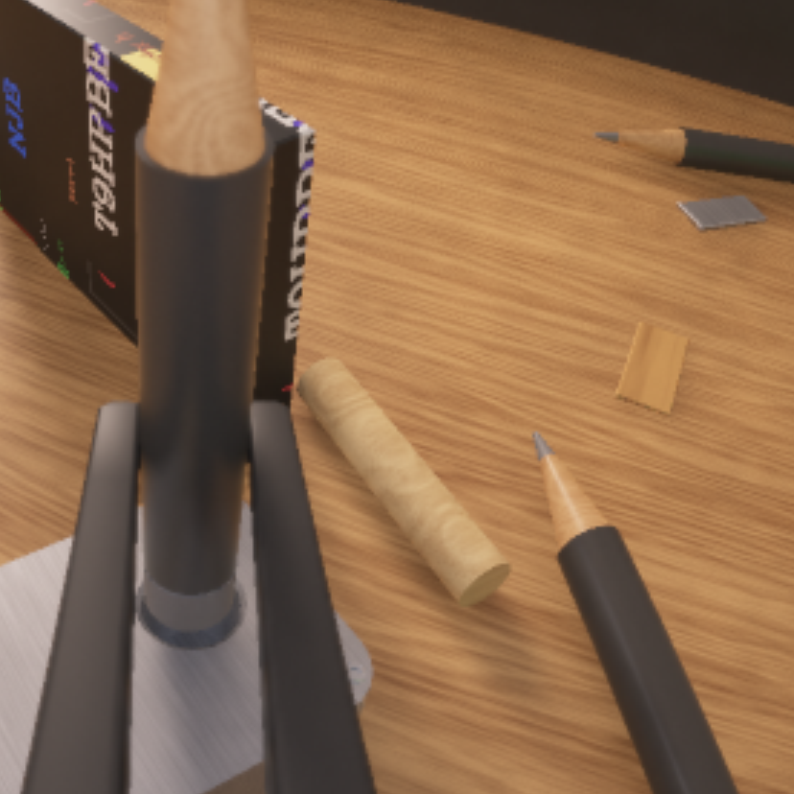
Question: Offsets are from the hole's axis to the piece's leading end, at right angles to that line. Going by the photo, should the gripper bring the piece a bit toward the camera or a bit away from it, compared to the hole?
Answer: A bit away from the camera, 1.3 mm.
